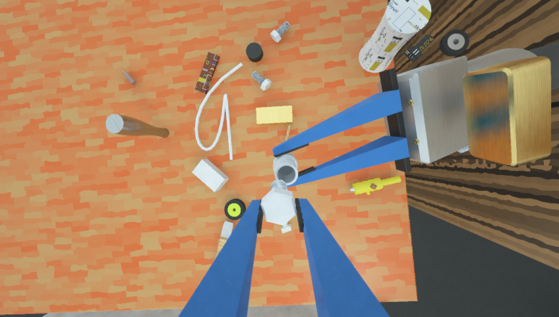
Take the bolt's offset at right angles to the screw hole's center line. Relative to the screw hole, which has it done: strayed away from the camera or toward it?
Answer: away
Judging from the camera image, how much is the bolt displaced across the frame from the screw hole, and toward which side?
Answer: 6.1 mm toward the left
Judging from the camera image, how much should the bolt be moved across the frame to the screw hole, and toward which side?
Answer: 6.1 mm toward the right
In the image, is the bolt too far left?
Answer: Yes
